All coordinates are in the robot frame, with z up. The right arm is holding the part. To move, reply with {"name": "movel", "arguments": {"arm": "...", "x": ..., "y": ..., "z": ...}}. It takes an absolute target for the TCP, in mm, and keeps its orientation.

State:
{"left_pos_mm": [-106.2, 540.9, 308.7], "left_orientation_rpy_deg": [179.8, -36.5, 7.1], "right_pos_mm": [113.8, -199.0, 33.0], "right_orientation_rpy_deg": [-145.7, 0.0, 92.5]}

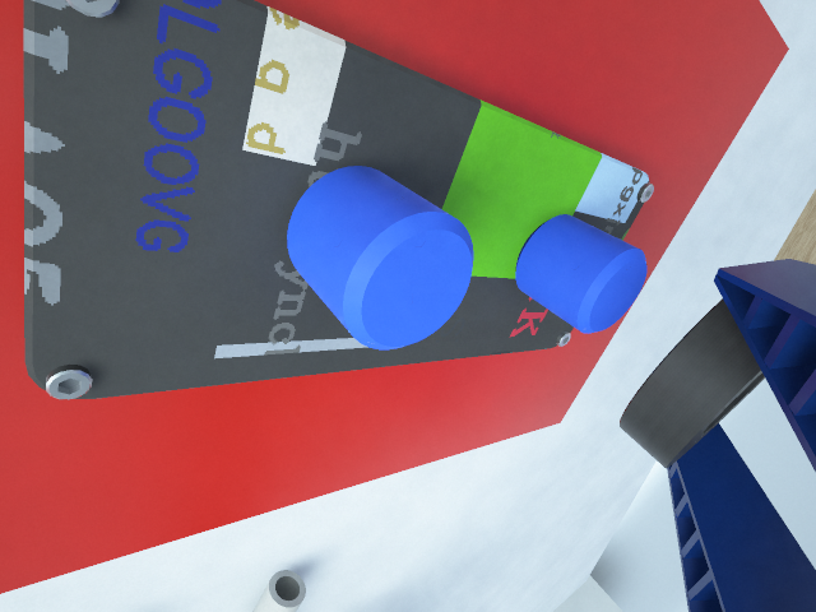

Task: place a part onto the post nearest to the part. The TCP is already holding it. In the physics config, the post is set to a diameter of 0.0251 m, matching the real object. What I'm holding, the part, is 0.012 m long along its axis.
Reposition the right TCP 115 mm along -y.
{"name": "movel", "arguments": {"arm": "right", "x": 113.8, "y": -314.0, "z": 33.0}}
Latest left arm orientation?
[179.8, -36.5, 7.1]
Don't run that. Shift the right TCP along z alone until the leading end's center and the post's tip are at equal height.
{"name": "movel", "arguments": {"arm": "right", "x": 113.8, "y": -199.0, "z": 11.6}}
